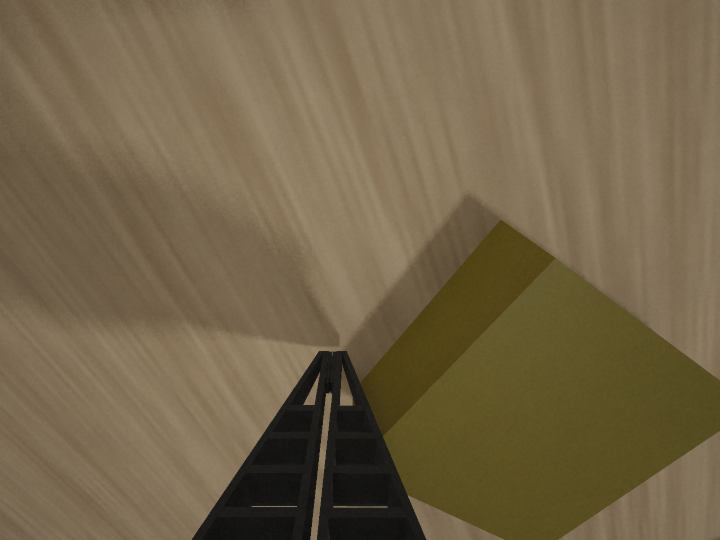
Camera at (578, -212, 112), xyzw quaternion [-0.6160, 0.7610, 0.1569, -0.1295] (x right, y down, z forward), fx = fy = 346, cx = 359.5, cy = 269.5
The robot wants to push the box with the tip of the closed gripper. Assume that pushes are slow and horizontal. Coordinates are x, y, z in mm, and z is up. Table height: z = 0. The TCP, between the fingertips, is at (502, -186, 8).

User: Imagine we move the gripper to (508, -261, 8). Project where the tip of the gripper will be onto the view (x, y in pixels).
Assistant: (539, 303)

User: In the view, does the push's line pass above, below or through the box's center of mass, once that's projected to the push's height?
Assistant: Above it

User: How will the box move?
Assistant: It slides, and turns clockwise by about 30° (seen from above).

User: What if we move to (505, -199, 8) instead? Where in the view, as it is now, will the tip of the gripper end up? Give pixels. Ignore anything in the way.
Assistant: (365, 344)

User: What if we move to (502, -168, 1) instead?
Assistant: (287, 354)

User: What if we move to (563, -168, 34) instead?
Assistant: (184, 228)
